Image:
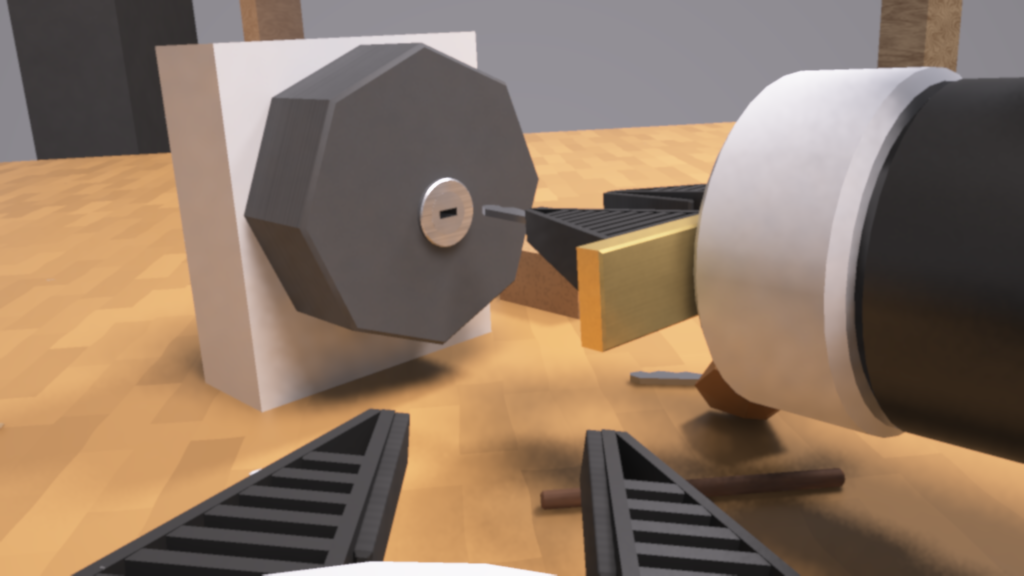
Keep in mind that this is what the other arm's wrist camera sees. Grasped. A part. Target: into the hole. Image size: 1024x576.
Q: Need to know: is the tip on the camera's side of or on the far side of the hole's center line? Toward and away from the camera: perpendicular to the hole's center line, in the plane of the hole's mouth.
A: far side

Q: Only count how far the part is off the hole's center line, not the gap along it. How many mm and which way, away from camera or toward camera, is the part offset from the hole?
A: 5.0 mm away from the camera.

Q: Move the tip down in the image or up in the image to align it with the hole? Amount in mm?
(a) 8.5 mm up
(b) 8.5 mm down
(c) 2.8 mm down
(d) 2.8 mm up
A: c

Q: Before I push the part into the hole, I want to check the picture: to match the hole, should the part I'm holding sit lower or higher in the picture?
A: lower

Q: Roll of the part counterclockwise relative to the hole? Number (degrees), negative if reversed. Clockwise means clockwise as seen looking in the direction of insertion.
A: 0

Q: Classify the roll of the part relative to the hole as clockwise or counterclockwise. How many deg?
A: 0 degrees

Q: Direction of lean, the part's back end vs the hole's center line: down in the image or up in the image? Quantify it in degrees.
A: down, 1 degree

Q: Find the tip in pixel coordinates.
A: (484, 208)

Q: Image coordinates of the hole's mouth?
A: (448, 213)

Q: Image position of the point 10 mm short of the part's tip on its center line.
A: (511, 213)

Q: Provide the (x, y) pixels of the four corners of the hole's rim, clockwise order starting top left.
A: (439, 210), (456, 207), (457, 215), (439, 219)

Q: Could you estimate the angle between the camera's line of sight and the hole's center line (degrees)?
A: 41 degrees

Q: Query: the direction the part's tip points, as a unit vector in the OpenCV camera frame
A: [-0.74, -0.19, 0.64]

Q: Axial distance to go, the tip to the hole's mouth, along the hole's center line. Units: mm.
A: 9.3 mm

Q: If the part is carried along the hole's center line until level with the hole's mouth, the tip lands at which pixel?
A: (462, 205)

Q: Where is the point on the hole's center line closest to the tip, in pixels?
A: (470, 216)
